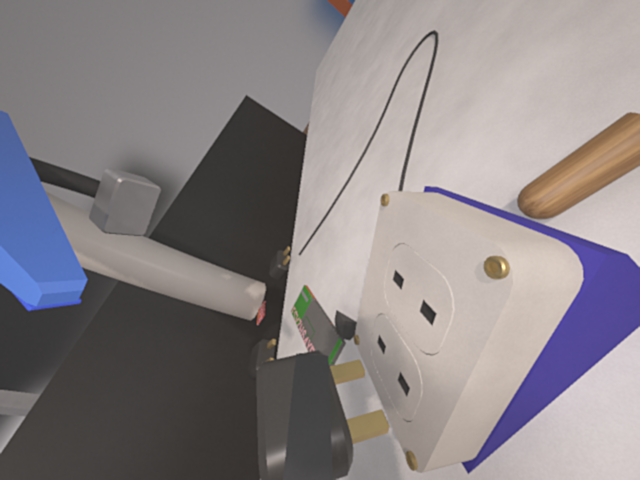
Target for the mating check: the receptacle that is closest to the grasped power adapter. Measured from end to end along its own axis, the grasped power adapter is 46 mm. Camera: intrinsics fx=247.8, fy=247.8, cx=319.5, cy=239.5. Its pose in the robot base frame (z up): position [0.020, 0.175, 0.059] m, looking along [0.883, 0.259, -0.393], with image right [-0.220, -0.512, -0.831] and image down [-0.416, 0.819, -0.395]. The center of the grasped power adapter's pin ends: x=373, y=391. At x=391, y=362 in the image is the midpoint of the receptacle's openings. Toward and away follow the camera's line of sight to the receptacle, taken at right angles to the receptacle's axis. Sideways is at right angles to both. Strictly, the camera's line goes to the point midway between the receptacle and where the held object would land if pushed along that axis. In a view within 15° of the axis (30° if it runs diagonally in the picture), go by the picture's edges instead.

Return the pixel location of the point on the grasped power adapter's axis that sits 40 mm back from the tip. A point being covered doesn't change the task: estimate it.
x=275, y=418

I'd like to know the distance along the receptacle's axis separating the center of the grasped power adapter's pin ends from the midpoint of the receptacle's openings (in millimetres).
15.7 mm

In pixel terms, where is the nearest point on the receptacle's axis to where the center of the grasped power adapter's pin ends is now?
x=360, y=366

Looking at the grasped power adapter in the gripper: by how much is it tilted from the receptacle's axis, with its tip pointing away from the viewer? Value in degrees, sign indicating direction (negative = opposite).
-5

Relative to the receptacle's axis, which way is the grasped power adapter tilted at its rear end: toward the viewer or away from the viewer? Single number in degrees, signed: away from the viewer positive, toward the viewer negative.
5

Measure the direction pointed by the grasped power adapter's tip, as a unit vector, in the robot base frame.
[0.02, -0.55, -0.84]

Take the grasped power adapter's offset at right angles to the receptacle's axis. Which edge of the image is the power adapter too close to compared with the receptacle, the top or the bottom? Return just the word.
bottom

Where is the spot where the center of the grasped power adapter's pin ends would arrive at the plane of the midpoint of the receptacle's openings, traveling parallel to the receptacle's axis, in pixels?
x=406, y=386

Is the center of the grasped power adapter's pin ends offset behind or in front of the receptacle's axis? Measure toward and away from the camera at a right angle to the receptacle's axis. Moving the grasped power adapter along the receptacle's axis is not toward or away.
in front

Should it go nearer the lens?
No

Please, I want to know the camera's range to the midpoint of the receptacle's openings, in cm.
13.6 cm

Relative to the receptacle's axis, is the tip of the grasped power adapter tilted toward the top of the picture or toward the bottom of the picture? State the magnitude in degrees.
up, 5 degrees

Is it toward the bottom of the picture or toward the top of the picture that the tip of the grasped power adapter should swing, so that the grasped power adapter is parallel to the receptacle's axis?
down

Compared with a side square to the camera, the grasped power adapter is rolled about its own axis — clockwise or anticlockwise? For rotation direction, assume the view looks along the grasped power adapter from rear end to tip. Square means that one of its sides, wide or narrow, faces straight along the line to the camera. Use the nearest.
anticlockwise

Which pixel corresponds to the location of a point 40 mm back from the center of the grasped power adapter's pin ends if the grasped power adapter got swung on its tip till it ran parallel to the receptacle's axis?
x=274, y=408

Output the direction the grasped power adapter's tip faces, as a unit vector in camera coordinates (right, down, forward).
[0.97, -0.13, 0.21]

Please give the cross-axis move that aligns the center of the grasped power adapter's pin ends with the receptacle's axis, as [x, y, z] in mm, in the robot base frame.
[13.1, 1.4, -0.7]
